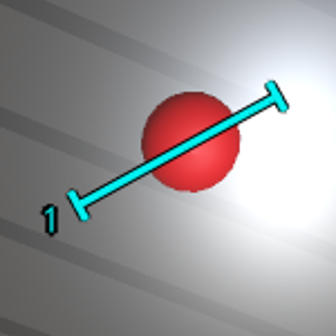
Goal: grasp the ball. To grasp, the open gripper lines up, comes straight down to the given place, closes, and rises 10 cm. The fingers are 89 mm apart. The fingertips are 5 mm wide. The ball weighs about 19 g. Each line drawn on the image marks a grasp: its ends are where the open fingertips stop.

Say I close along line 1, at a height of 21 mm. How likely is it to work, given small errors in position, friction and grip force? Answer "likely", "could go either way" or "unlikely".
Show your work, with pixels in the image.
Open fingertips: (78, 205) and (276, 96)
Way in: clear.
The fingers overlap it by 18 mm from their tips.
Width at the pads: 39 mm
Once gripped, the pads press on it about 10° from head-on.
Weight: about 19 g
Center of mass: (190, 142), 0 mm horizontally from the middle of where it's gripped
The pads can hold that.
Answer: likely
